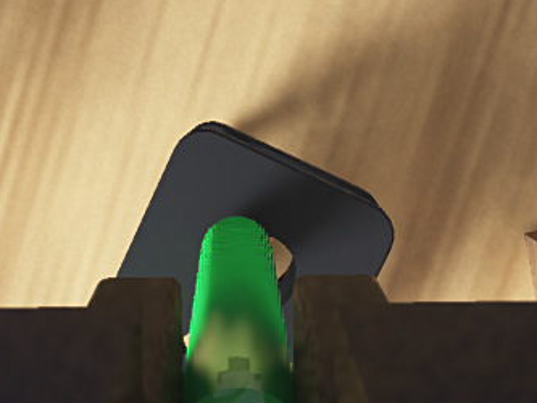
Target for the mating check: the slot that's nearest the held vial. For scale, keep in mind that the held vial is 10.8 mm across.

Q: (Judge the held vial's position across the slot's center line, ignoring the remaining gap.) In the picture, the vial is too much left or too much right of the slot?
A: Too much left

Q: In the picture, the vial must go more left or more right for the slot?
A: More right

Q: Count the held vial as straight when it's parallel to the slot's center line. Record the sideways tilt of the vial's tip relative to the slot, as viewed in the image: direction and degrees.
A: Left, 2°

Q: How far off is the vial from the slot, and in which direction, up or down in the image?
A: 4 mm up

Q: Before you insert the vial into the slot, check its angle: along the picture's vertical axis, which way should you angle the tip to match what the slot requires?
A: Down
